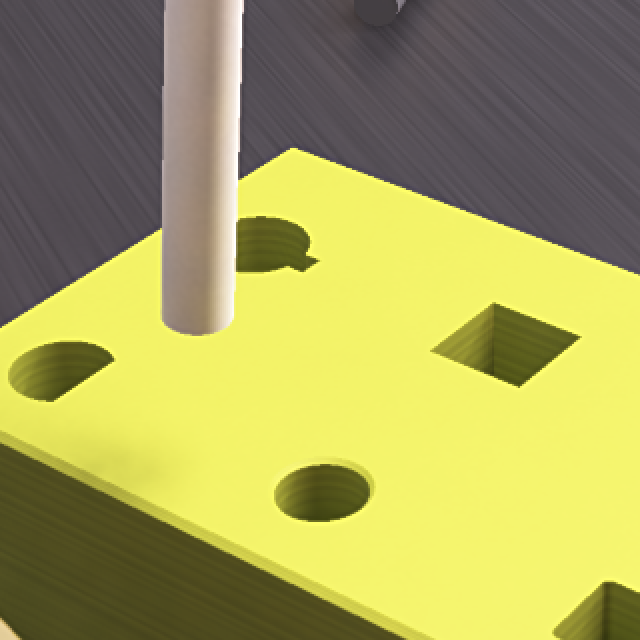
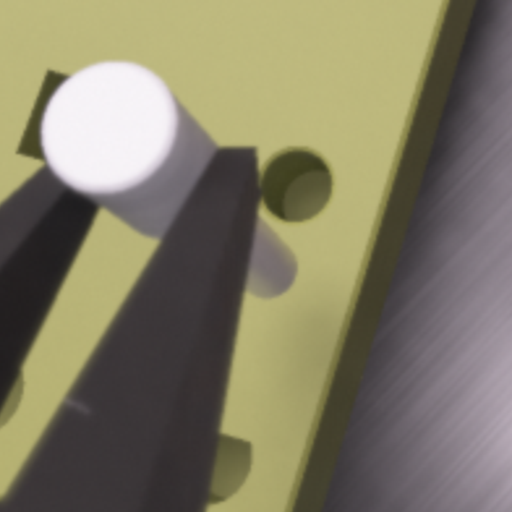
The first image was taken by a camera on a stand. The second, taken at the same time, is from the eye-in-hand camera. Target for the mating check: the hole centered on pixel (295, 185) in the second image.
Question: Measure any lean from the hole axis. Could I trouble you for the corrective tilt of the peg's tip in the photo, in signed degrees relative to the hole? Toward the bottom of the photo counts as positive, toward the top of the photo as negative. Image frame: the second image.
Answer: -4°
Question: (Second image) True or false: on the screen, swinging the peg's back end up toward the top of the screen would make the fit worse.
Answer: True
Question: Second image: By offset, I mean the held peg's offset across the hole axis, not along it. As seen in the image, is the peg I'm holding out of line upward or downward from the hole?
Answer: downward
